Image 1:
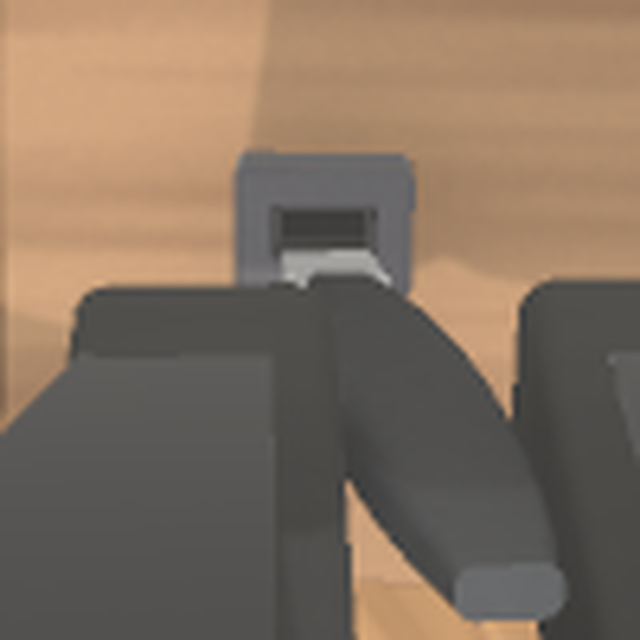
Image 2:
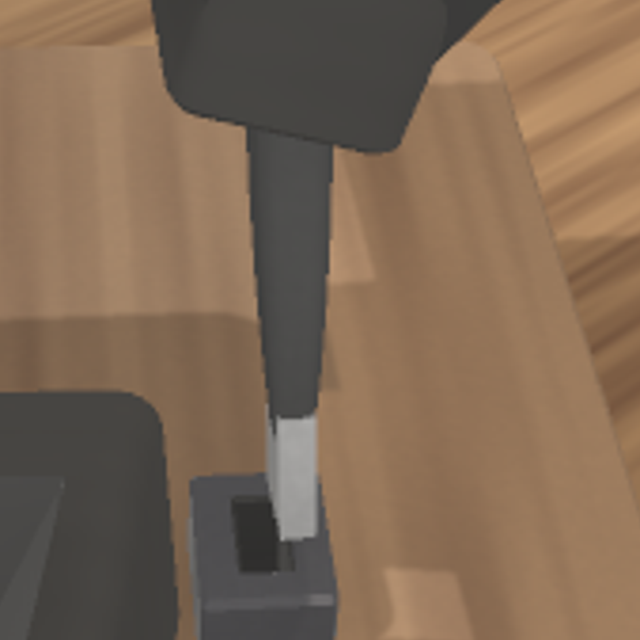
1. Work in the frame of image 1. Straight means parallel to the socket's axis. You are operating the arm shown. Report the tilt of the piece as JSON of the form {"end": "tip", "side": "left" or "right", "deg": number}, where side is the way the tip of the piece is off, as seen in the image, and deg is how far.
{"end": "tip", "side": "left", "deg": 7}
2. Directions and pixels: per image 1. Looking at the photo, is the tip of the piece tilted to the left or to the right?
To the left.
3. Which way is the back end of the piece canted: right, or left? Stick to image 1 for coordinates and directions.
It's canted right.
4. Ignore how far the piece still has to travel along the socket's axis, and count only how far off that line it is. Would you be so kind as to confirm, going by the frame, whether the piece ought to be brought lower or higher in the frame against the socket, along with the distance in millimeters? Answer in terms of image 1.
Higher, 2 mm
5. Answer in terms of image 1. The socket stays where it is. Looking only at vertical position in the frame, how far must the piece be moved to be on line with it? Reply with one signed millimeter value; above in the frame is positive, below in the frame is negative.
+2 mm
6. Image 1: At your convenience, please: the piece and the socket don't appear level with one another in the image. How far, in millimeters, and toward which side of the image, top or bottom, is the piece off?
Toward the bottom, 2 mm
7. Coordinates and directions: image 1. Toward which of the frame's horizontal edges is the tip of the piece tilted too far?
Toward the bottom edge
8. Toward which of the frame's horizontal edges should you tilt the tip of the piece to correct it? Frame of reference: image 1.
Toward the top edge
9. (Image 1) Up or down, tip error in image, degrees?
Down 2°
